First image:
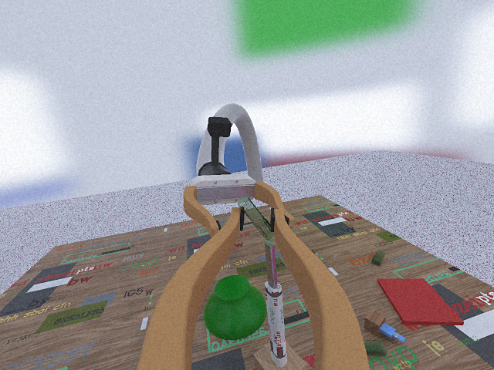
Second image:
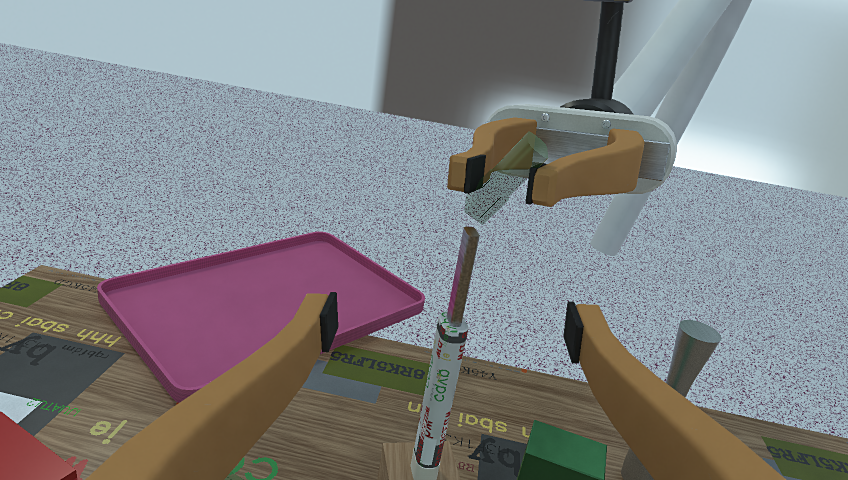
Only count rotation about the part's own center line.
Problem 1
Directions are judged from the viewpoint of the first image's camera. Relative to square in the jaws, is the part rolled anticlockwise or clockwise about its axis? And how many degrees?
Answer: anticlockwise, 24°
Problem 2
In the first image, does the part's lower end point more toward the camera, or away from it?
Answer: away
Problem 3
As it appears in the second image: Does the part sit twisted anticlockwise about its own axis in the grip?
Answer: yes
